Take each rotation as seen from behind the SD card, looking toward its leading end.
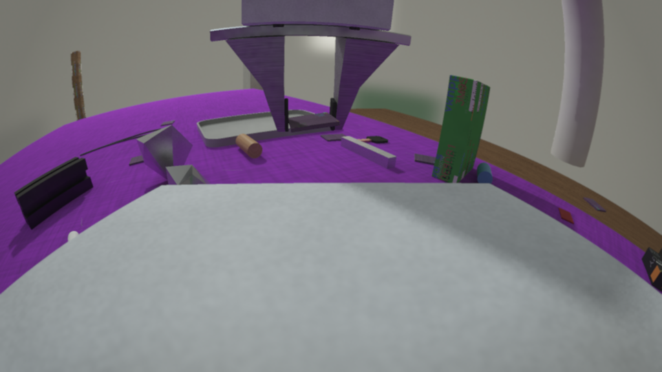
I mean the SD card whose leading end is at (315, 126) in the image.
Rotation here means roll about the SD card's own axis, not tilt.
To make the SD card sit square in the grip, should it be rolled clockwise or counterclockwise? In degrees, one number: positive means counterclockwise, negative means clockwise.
+7
